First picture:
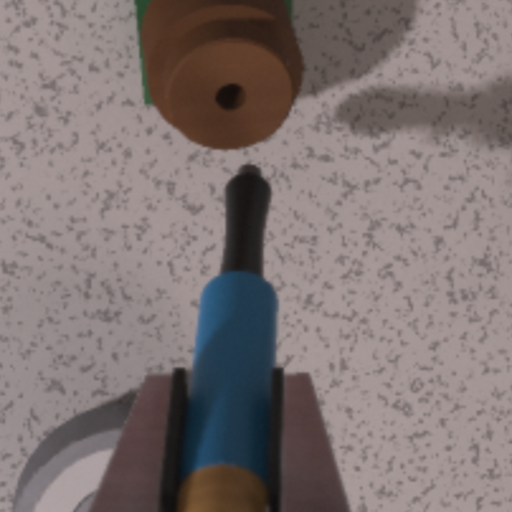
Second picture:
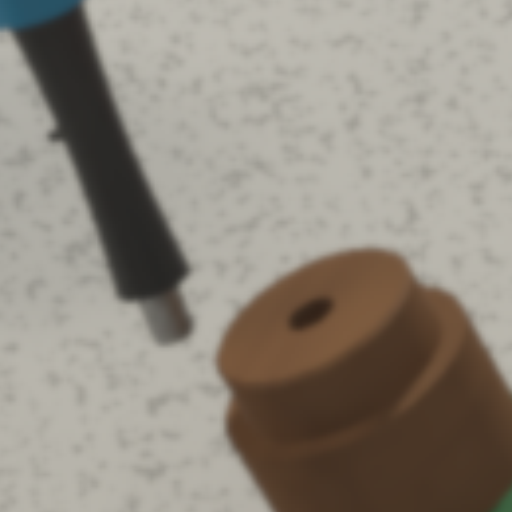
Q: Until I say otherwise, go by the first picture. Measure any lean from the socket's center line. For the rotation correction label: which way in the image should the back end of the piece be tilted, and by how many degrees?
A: Right, 9°
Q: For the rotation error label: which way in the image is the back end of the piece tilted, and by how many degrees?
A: Left, 9°
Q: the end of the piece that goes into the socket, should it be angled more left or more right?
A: left
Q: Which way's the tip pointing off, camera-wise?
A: Away from the camera.
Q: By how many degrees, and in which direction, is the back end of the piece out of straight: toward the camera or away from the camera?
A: 4°, toward the camera
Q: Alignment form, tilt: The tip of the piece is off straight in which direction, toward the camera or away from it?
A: The tip is off straight by 4° away from the camera.
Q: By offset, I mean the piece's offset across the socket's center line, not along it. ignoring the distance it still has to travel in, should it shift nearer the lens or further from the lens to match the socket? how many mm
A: nearer the lens, 11.8 mm
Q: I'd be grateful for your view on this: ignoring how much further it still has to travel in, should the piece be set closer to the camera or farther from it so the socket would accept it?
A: closer
